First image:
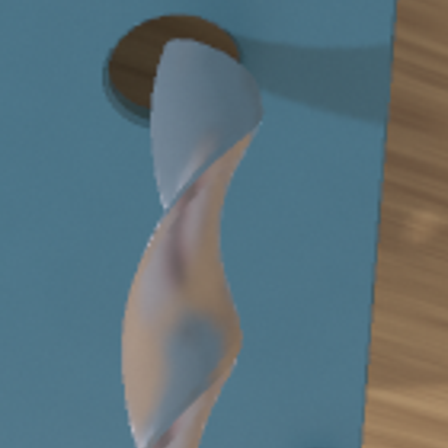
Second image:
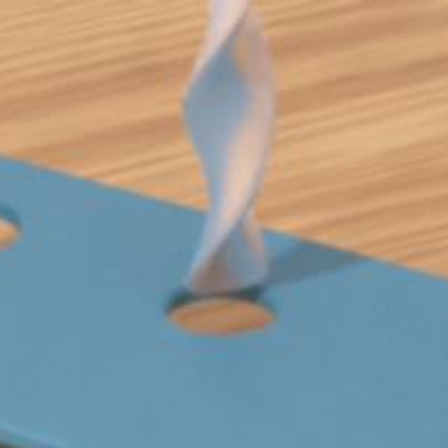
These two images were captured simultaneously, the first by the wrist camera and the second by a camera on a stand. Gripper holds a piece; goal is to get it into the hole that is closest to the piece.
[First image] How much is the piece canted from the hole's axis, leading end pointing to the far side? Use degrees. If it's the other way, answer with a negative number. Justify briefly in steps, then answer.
Leading end at (211, 69)
30 mm back along its center line: (181, 344)
If it were straight, that would be at (236, 322)
The difference has a component of 19.9 px to the far side
At about 8.6 px/mm, that's 19.9 / 8.6 = 2.3 mm
Its tail end leans asin(2.3 / 30) = 4° that way, so its leading end points to the near side
=> -4
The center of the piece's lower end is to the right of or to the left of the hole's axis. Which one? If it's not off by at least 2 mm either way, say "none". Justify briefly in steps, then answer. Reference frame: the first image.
Leading end at (211, 69), hole at (173, 74)
Gap along the axis ≈ 1.6 mm
Pushed straight in, it lands at (210, 57)
Its miss has a component of 38.2 px right
Scale that way ≈ 11.31 px/mm
Offset = 38.2 / 11.31 = 3.4 mm
=> right
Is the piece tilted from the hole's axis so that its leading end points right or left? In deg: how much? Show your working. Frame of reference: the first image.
Leading end at (211, 69)
30 mm back along its center line: (181, 344)
If it were straight, that would be at (236, 322)
The difference has a component of 57.1 px left
At about 12.48 px/mm, that's 57.1 / 12.48 = 4.6 mm
Its tail end leans asin(4.6 / 30) = 9° that way, so its leading end points right
=> right, 9°
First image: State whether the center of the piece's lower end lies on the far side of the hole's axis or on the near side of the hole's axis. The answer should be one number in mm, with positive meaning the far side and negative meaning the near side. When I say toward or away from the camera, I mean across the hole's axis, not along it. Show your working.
The first image: leading end at (211, 69), hole at (173, 74)
The second image: leading end at (226, 278), hole at (221, 306)
Let g be the gap along the axis, d the offset away from the first image's camera, and s the offset to the right in the first image
s ≈ 3.4 mm
In the first image it looks 0.0 mm out along the axis: 0.64 g + 0.77 d - 0.01 s = 0.0
In the second image it looks 3.0 mm out along the axis: 0.89 g - 0.22 d + 0.4 s = 3.0
Solving: g = 1.5 mm, d = -1.2 mm
=> -1.2
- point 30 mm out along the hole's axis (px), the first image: (194, 323)
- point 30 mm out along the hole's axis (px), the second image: (226, 45)
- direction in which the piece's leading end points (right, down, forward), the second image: [0.07, 0.72, 0.69]
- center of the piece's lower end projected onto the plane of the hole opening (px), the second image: (226, 291)
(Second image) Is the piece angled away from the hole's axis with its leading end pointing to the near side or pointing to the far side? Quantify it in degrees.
far side, 10°
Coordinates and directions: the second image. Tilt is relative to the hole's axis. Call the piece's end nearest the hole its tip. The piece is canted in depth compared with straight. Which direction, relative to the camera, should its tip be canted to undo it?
Toward the camera
